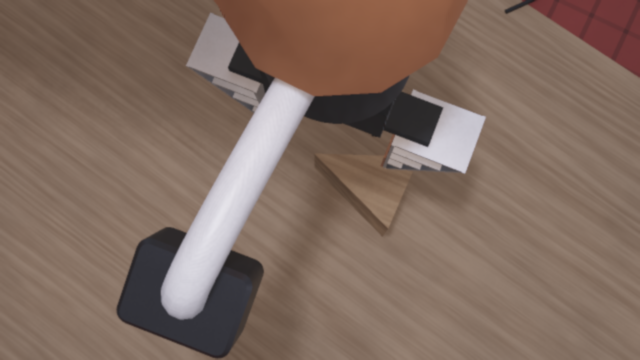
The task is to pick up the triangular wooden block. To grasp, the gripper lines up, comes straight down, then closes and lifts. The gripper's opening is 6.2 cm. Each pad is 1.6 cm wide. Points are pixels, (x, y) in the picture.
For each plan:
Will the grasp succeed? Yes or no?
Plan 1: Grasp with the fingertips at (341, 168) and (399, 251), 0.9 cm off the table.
No
